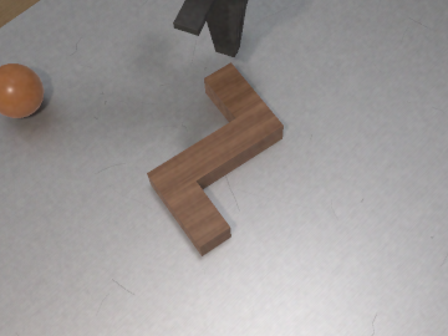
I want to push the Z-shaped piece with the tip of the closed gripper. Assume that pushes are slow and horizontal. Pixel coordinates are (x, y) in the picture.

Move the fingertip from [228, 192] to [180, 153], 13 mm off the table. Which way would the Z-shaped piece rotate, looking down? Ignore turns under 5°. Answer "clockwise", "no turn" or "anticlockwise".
clockwise
